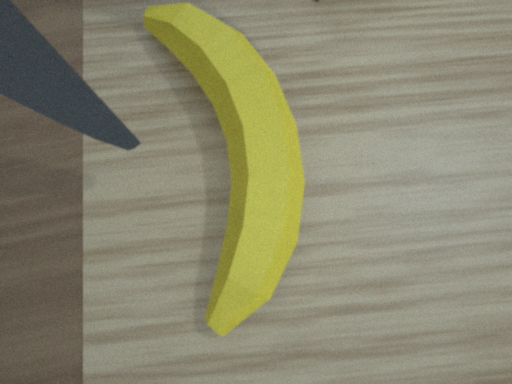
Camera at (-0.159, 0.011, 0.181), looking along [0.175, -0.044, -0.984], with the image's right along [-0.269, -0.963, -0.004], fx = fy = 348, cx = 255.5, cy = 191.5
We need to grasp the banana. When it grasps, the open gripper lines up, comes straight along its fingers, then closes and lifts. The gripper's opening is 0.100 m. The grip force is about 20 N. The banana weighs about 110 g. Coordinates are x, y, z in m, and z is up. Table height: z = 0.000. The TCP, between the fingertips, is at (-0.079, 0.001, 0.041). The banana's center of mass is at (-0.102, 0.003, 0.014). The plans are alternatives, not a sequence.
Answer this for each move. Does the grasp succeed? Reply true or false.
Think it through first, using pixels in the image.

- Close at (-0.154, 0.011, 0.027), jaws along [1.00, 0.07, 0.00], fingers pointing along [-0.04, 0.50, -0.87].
Open fingertips: (218, 141) and (295, 359)
Their height above the table: 0.027 m
Way in: clear.
The fingers overlap it by 0.006 m from their tips.
They meet a corner or a slope.
That's too steep for friction to hold.
Answer: false

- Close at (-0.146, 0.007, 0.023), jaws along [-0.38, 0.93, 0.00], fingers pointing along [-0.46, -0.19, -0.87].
Open fingertips: (165, 294) and (341, 159)
Their height above the table: 0.023 m
Way in: clear.
The fingers overlap it by 0.010 m from their tips.
They meet a corner or a slope.
That's too steep for friction to hold.
Answer: false
